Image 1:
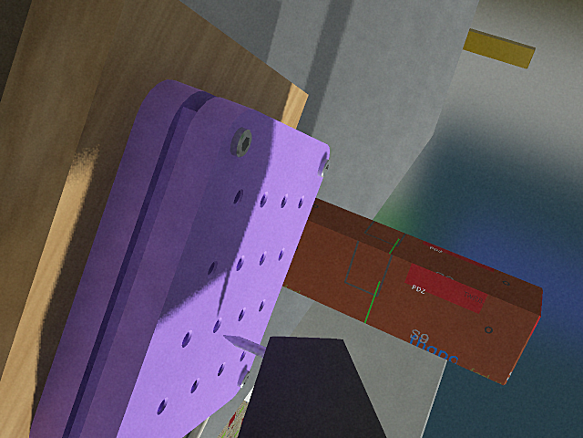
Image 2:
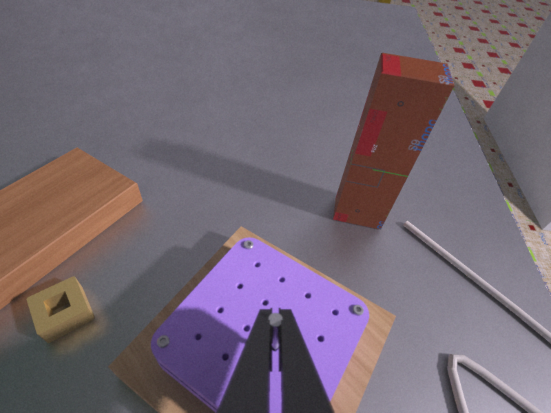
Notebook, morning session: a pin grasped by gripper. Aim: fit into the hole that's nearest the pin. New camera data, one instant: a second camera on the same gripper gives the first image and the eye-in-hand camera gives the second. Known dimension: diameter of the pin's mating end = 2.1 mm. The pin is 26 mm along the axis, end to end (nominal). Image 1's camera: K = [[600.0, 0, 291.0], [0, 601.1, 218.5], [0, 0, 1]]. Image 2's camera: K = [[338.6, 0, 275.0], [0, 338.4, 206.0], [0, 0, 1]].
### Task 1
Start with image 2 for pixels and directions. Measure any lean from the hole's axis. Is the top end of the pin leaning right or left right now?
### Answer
Left
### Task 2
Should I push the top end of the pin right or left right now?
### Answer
Right
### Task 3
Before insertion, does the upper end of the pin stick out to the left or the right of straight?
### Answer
left
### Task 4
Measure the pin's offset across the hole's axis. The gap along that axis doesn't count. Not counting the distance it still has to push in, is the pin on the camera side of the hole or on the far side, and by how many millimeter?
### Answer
On the camera side, 1.3 mm.
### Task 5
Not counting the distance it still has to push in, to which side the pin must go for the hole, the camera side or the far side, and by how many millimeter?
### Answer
To the far side, 1.3 mm.
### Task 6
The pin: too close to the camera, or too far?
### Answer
Too close
